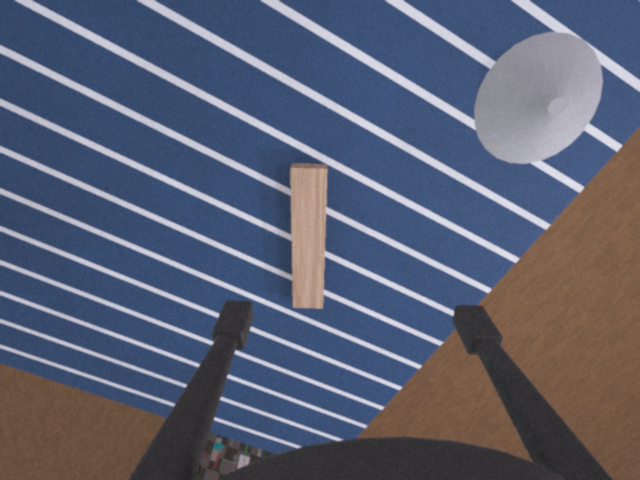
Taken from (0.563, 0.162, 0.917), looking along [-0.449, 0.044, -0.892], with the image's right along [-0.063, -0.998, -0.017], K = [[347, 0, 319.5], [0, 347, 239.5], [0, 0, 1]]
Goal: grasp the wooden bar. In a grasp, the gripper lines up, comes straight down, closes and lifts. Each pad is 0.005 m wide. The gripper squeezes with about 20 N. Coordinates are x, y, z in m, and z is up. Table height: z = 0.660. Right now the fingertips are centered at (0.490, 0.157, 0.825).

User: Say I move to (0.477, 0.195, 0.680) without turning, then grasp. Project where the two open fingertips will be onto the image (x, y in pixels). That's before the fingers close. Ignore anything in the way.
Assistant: (241, 200) and (332, 201)

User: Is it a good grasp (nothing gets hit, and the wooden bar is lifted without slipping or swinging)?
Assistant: No

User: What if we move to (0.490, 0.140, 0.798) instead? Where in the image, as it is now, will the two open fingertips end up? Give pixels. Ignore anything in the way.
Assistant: (309, 264) and (475, 267)

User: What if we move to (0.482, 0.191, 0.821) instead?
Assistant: (164, 325) and (349, 328)
